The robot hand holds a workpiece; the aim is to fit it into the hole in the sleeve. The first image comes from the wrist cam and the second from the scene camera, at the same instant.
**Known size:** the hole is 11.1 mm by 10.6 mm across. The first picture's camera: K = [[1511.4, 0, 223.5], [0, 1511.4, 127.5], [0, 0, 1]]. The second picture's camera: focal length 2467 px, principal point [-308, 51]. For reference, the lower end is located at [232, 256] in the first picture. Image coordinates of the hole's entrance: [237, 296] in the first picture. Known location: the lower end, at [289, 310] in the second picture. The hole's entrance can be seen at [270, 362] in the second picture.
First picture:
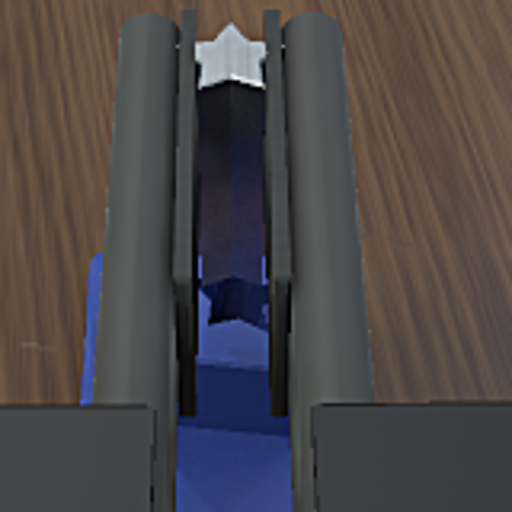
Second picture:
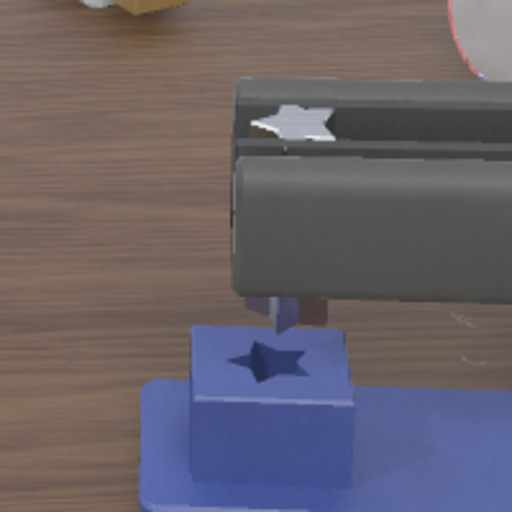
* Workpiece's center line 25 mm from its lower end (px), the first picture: [231, 86]
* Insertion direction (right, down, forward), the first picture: [-0.19, 0.71, 0.68]
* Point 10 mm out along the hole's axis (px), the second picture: [273, 292]
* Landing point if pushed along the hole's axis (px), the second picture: [286, 371]
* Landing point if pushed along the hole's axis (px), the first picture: [217, 307]
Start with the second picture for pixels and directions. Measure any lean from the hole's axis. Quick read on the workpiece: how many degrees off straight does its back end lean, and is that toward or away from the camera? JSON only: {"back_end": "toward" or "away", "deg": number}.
{"back_end": "toward", "deg": 12}
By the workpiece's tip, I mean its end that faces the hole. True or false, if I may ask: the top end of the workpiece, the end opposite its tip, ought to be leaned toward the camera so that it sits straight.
False
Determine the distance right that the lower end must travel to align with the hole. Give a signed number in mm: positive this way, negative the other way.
-2.0
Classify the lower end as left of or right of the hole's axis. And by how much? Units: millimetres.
Right, 2.0 mm
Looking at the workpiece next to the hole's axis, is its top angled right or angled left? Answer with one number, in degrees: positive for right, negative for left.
0
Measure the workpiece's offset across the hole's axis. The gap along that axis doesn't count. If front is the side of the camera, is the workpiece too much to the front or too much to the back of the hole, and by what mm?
Too much to the front, 2.2 mm.
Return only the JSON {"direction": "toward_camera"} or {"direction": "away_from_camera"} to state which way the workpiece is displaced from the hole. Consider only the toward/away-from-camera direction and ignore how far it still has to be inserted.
{"direction": "toward_camera"}
